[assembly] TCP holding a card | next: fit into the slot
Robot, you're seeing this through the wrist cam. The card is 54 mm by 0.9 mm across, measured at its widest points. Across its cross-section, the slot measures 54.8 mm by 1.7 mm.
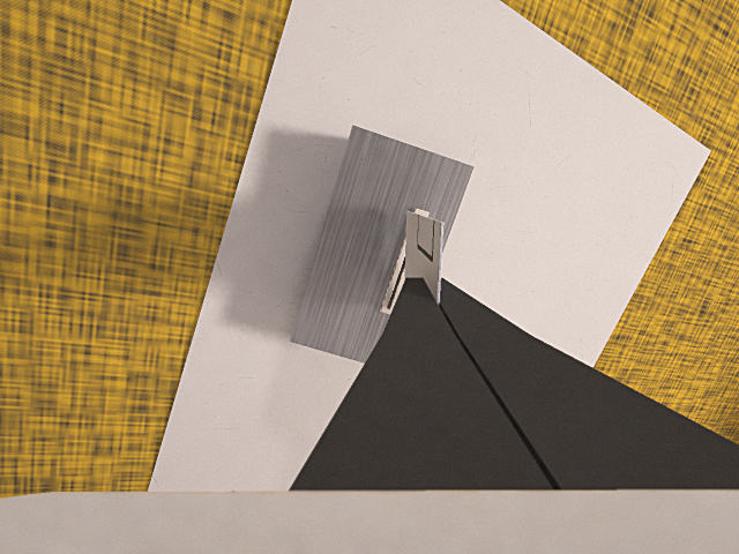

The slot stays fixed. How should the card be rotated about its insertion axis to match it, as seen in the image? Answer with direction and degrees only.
clockwise 17 degrees
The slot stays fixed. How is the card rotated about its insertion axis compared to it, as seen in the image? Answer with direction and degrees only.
counterclockwise 17 degrees
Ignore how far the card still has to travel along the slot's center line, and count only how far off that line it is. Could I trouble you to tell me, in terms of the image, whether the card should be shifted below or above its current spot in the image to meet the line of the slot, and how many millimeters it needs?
Below, 1.8 mm
